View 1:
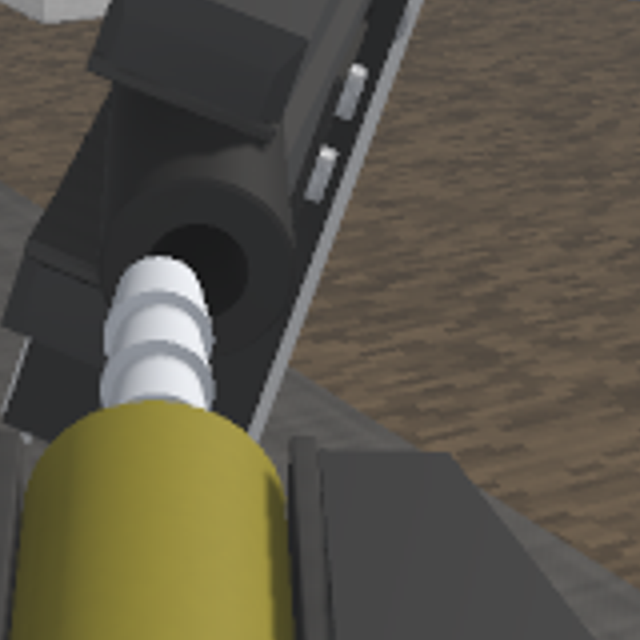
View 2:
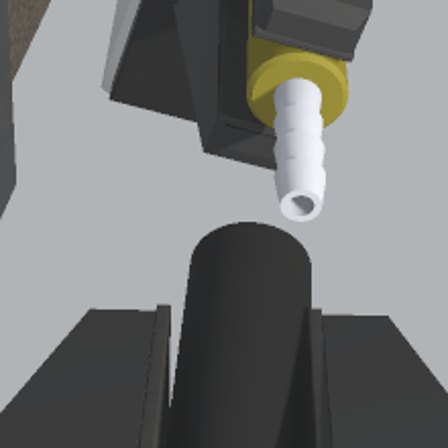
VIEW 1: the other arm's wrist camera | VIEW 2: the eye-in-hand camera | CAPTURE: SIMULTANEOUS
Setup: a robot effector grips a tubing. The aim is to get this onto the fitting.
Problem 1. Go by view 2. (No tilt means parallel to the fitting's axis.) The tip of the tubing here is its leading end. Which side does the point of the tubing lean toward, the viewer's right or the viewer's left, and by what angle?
The viewer's right, 3°
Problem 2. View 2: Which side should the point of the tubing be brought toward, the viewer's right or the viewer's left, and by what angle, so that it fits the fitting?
The viewer's left, 3°
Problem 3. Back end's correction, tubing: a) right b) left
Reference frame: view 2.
a
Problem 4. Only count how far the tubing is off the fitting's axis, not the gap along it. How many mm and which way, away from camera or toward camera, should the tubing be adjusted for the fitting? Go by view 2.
3.8 mm away from the camera.
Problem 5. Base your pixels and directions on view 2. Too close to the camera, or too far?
Too close.
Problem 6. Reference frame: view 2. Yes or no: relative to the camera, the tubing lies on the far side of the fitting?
No
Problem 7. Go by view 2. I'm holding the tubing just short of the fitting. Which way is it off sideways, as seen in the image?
Left.
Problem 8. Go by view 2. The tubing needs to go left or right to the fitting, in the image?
Right
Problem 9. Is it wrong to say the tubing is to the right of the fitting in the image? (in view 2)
Yes
